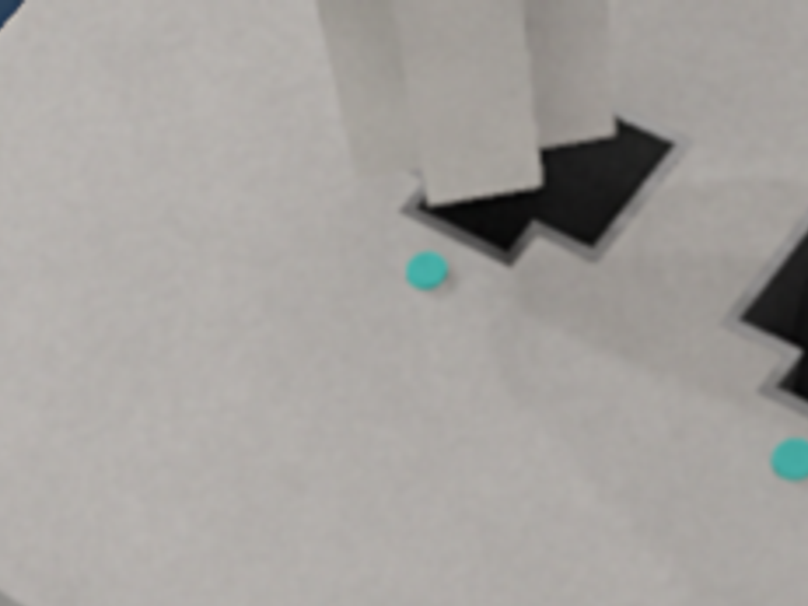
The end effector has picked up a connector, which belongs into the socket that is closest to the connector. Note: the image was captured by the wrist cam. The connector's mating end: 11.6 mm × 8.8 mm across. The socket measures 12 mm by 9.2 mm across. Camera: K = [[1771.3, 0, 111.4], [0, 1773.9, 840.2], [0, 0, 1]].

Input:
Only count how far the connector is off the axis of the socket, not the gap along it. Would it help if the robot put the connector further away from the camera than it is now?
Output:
Yes
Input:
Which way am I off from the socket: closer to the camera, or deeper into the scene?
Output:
Closer to the camera.
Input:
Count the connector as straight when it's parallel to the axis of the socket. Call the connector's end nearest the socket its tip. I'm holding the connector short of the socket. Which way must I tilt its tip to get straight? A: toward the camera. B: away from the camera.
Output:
B
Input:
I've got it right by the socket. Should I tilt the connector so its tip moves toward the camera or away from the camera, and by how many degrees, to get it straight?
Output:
Tip away from the camera, 2.9°
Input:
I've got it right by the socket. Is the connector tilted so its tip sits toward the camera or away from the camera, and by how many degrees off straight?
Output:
Tip toward the camera, 2.9°
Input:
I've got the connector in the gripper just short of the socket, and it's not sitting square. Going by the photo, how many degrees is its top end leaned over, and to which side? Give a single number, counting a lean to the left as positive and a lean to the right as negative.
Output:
5.0°
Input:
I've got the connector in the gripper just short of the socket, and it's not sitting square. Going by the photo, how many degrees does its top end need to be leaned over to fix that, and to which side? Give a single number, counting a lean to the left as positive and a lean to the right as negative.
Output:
-5.0°
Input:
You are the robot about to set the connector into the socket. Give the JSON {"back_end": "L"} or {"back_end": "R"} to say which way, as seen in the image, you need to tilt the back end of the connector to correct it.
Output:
{"back_end": "R"}
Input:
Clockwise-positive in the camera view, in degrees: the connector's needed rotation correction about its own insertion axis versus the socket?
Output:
37.2°
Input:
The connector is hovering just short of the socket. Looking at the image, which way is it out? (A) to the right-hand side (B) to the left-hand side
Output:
B
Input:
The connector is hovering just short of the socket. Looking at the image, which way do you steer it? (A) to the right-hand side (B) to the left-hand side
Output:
A
